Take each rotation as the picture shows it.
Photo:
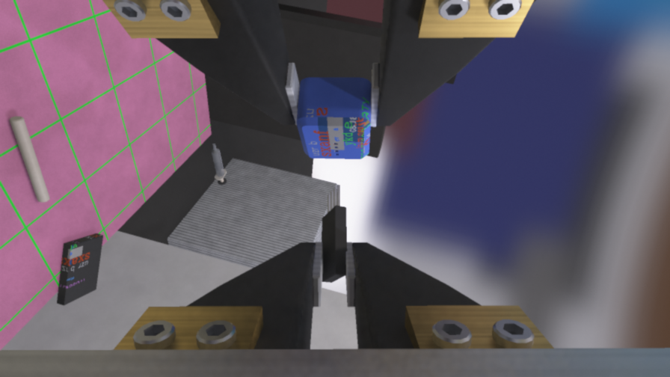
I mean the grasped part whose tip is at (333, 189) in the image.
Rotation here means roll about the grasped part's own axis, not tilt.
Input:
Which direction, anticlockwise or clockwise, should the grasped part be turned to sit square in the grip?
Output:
anticlockwise
